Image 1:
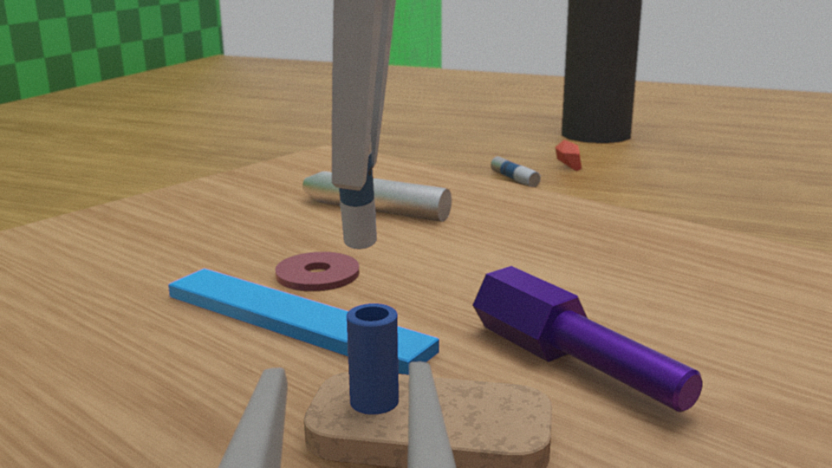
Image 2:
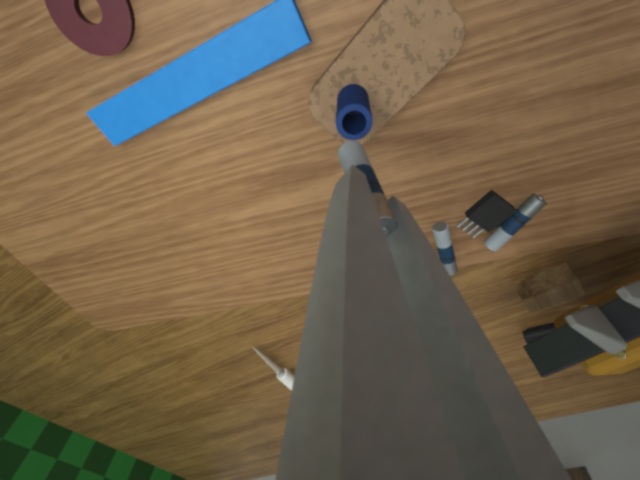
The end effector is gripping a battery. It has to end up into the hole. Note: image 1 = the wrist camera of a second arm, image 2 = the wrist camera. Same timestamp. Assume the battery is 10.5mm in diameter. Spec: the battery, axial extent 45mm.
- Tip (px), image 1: (360, 240)
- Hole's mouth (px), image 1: (371, 313)
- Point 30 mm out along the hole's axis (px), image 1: (369, 226)
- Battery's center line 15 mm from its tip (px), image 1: (357, 200)
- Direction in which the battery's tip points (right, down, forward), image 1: [0.02, 0.81, 0.59]
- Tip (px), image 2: (350, 151)
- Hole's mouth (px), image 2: (354, 122)
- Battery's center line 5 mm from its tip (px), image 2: (353, 158)
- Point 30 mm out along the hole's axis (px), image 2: (355, 151)
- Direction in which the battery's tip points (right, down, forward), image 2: [-0.17, -0.73, 0.67]
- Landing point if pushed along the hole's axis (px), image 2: (349, 128)
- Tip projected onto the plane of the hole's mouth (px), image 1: (362, 313)
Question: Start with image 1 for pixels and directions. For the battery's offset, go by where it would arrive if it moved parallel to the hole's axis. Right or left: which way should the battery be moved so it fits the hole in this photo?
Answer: right
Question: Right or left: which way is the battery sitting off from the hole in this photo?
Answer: left
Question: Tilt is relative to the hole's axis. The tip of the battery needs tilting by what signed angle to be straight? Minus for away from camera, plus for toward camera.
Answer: +15.4°
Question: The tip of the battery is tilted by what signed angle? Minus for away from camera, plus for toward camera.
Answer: -15.4°
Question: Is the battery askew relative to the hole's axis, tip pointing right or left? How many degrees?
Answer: Right, 1.9 deg
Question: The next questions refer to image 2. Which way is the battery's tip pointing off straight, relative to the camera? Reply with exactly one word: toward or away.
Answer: toward
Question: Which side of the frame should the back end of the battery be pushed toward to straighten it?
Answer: Left
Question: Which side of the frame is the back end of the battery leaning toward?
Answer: Right
